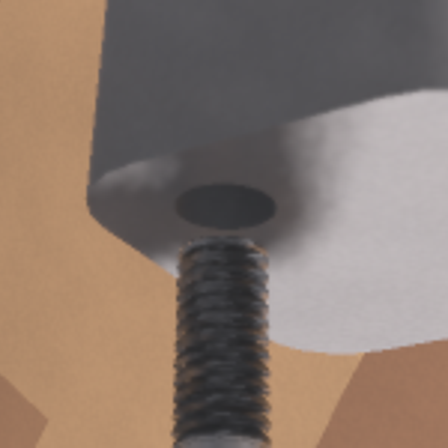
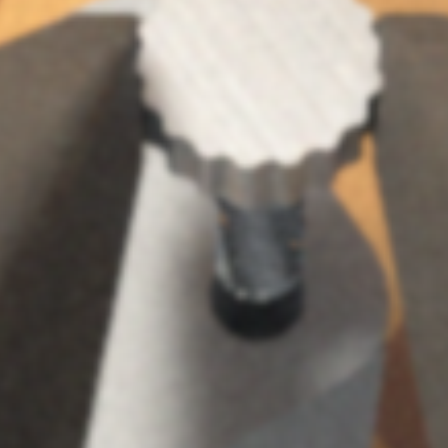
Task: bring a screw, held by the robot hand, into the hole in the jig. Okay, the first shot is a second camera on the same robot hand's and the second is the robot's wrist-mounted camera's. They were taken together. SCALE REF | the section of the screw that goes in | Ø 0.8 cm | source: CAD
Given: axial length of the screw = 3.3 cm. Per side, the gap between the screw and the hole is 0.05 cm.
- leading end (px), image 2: x=259, y=259
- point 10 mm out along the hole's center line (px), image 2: x=259, y=239
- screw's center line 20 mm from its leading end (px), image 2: x=259, y=142
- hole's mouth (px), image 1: x=225, y=207
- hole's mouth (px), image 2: x=257, y=295
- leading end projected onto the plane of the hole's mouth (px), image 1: x=223, y=216
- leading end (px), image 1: x=222, y=254
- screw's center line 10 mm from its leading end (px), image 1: x=222, y=375
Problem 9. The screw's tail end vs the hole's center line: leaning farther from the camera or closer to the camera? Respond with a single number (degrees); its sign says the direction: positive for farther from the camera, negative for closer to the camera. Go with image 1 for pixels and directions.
-1
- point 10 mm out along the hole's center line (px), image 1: x=222, y=325
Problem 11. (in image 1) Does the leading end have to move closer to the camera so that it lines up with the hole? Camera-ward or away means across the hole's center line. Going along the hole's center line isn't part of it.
yes
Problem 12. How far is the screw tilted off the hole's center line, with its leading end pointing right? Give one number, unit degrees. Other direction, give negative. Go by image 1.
-1
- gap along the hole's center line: 3.4 mm
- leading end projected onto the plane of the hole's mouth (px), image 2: x=258, y=278
